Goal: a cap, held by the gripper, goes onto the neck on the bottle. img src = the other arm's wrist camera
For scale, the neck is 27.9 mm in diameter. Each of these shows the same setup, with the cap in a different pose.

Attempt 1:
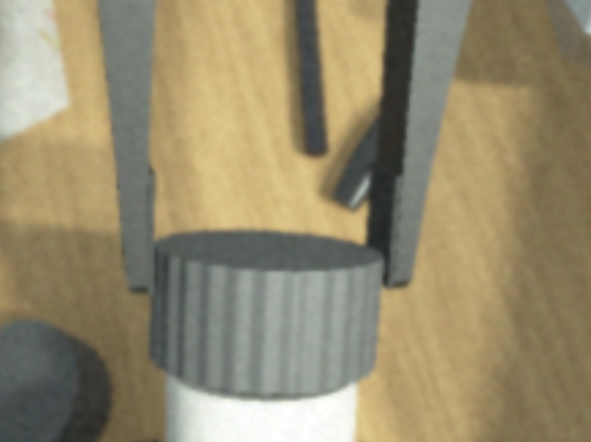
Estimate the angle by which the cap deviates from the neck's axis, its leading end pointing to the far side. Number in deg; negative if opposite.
+0.8
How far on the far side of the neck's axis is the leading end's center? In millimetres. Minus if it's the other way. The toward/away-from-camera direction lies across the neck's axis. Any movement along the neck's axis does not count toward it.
0.0
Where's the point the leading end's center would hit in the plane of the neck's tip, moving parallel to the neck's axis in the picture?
(262, 372)
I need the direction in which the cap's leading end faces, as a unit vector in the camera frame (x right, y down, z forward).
[-0.08, 0.98, 0.19]

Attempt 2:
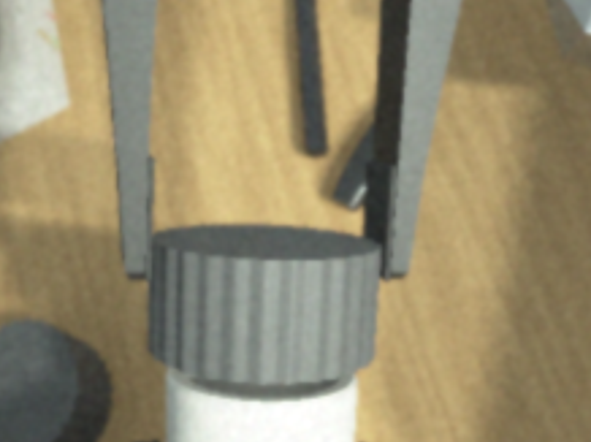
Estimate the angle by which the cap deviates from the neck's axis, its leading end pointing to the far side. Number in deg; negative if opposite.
0.0
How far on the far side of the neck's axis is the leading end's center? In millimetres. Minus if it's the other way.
+0.1
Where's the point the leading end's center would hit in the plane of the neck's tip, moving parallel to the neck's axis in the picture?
(260, 371)
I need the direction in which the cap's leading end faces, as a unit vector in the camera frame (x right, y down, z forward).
[-0.06, 0.98, 0.17]

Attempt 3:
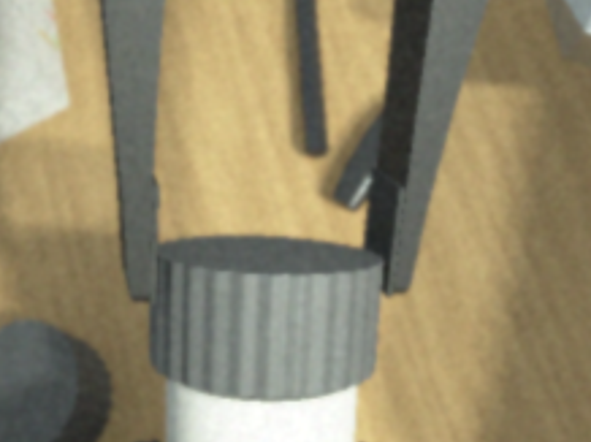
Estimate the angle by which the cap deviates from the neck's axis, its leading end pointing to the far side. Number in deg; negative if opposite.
0.0
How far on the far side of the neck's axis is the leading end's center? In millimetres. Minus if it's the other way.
0.0
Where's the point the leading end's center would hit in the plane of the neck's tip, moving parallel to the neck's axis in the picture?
(262, 372)
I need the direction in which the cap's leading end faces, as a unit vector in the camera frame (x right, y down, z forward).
[-0.07, 0.98, 0.17]

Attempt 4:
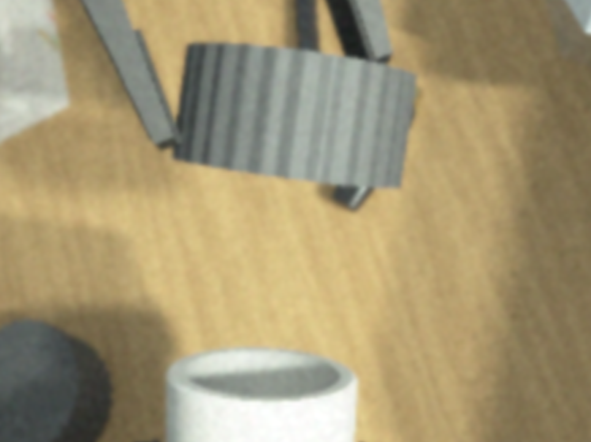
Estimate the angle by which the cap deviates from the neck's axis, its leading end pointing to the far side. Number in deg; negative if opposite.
-1.5
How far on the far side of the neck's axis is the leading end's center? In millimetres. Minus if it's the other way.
+2.2
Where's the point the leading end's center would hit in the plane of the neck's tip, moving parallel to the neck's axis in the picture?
(277, 368)
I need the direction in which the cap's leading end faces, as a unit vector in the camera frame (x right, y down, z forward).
[-0.14, 0.98, 0.14]

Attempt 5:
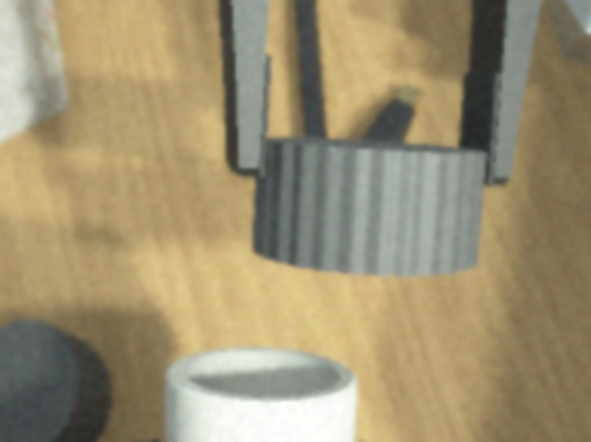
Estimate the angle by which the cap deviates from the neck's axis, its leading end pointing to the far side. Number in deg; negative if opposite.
0.0
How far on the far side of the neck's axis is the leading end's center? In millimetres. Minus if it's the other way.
+3.6
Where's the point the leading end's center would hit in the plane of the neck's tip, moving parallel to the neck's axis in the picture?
(357, 369)
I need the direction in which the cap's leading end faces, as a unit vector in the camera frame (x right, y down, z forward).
[-0.06, 0.98, 0.18]

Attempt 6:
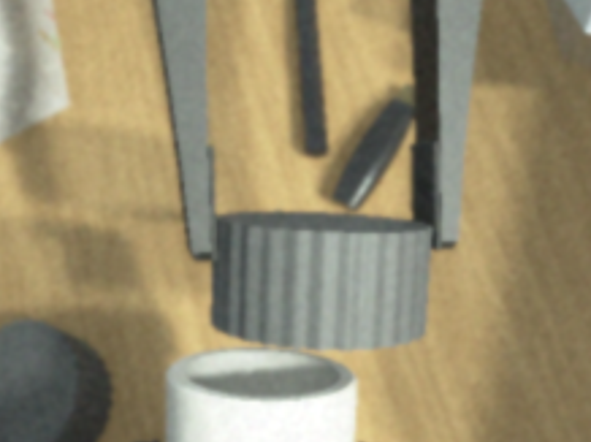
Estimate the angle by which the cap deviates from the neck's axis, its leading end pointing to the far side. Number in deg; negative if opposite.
-2.2
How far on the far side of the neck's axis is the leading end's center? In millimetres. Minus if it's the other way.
+7.7
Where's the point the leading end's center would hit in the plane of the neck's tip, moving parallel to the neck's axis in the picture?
(316, 359)
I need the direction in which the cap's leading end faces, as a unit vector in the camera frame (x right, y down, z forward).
[-0.05, 0.99, 0.14]

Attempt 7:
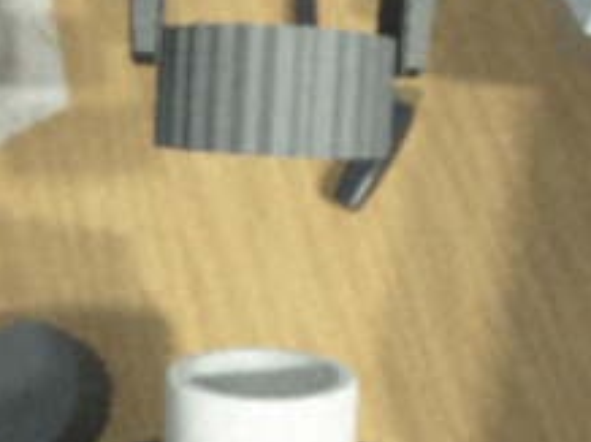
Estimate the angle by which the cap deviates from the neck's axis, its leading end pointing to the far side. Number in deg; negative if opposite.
0.0
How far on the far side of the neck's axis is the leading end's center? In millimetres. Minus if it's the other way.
0.0
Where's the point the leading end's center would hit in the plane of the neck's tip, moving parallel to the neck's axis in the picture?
(262, 372)
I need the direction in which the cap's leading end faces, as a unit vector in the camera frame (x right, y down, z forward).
[-0.06, 0.98, 0.18]

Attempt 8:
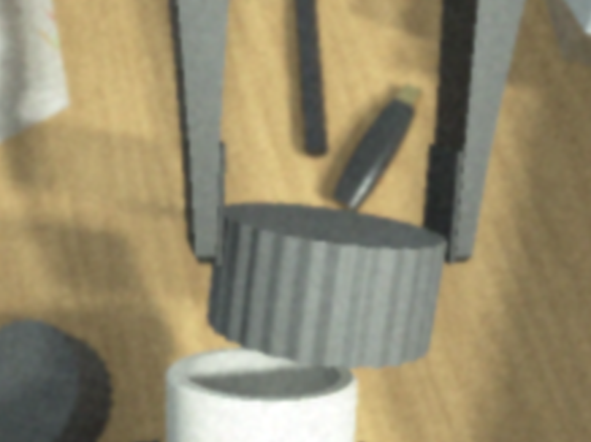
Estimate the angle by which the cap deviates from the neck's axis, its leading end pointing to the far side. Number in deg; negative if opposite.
+1.5
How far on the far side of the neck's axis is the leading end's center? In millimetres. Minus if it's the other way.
+2.0
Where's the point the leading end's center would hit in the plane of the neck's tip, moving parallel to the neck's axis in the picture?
(316, 370)
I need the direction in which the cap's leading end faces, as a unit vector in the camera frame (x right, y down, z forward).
[-0.15, 0.97, 0.19]
